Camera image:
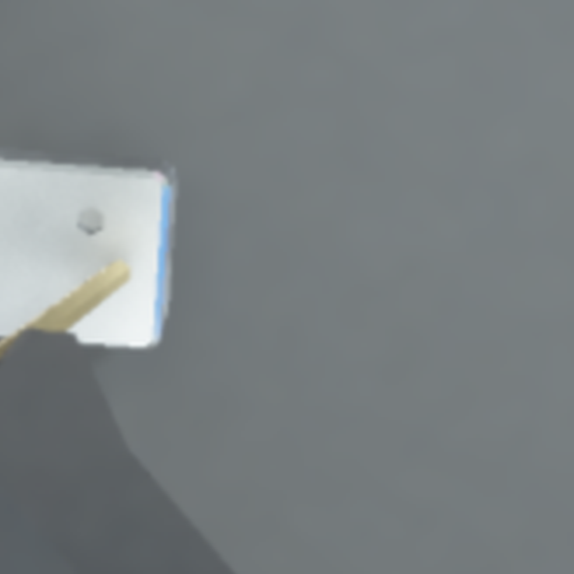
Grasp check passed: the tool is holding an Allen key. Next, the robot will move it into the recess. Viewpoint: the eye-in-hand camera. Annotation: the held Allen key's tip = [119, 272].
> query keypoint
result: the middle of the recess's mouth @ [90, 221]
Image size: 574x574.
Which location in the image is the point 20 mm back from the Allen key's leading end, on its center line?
[86, 297]
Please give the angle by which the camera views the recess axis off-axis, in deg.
11
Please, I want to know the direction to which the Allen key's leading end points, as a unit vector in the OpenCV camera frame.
[0.19, -0.13, 0.97]
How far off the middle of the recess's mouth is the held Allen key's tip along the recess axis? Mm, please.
Hard to tell when looking along the axis: about 0 to 11 mm. A look from the side would settle it.
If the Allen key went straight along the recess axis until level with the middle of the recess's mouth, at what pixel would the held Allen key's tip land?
[124, 265]
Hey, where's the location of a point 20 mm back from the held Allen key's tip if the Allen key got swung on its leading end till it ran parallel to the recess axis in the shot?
[106, 293]
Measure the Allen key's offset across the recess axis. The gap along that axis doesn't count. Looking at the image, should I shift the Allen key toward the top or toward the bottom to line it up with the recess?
Shift it toward the top of the image.
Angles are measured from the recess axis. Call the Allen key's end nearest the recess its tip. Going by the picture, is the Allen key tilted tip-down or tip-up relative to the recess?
tip-up
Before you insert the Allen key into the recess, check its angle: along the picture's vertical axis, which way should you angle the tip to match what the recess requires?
Down
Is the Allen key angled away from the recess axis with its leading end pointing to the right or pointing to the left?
Right
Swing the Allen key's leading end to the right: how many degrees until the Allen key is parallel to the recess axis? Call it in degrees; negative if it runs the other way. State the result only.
-10
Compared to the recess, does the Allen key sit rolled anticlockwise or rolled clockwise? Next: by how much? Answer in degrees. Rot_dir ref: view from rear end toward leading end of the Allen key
Hard to tell from this view: somewhere between 26 degrees clockwise and 6 degrees anticlockwise. I'd look again from closer, or from another side.
